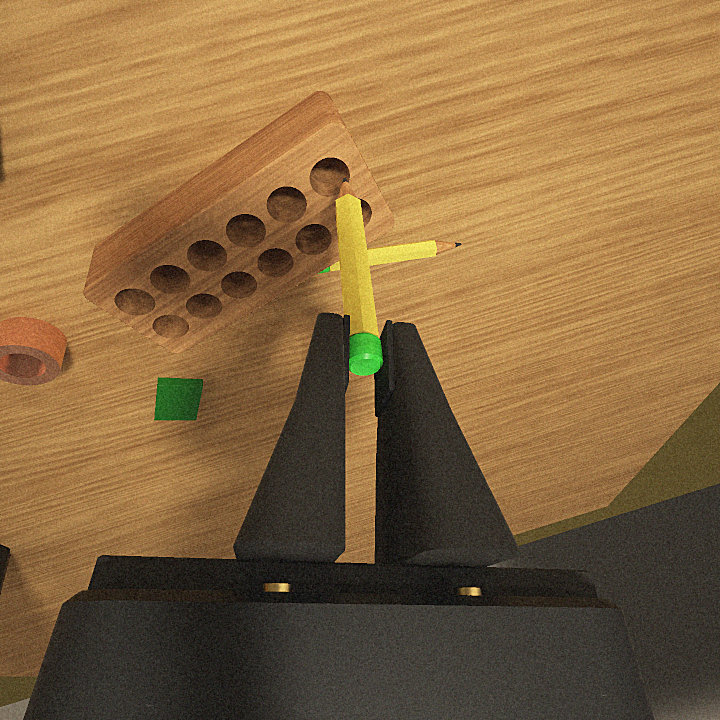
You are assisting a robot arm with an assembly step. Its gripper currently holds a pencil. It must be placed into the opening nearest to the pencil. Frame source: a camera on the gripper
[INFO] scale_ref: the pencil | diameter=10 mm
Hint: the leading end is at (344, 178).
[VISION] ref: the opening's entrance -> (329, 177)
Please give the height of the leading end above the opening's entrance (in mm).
7.8 mm
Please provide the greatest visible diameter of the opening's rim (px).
41 px
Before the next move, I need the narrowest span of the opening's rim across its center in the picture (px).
38 px
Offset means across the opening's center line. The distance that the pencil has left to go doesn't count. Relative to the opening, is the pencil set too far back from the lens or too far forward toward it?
Too far forward toward the lens, 1.5 mm.
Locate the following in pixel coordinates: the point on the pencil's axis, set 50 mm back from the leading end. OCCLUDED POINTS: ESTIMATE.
(354, 272)
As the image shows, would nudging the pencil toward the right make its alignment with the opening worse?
Yes
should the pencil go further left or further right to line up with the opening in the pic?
further left
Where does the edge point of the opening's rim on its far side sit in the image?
(337, 194)
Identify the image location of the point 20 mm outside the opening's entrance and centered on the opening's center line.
(340, 204)
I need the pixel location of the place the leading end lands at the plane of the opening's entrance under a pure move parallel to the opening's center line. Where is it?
(340, 168)
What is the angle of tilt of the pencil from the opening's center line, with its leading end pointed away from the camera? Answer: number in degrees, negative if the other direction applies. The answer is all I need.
-1
